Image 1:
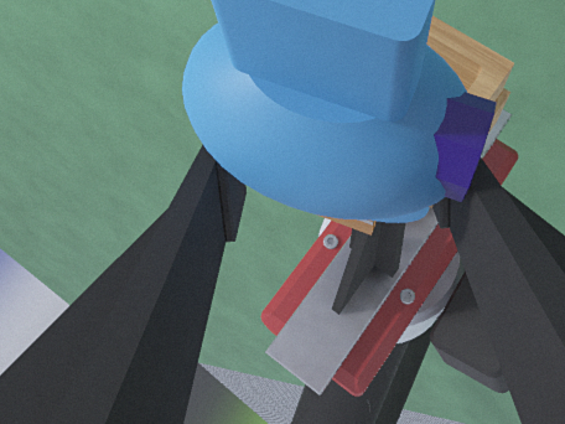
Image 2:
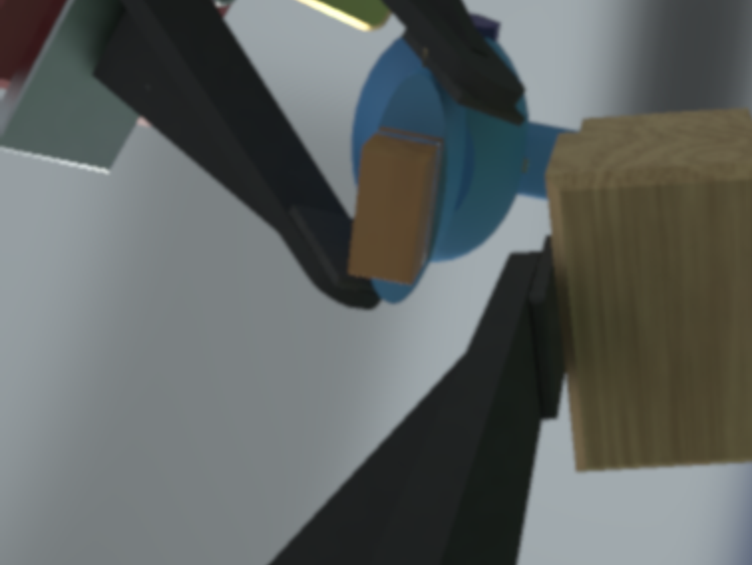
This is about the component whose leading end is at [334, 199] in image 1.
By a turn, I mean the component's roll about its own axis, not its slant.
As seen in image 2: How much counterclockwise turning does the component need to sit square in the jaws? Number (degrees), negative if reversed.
-25
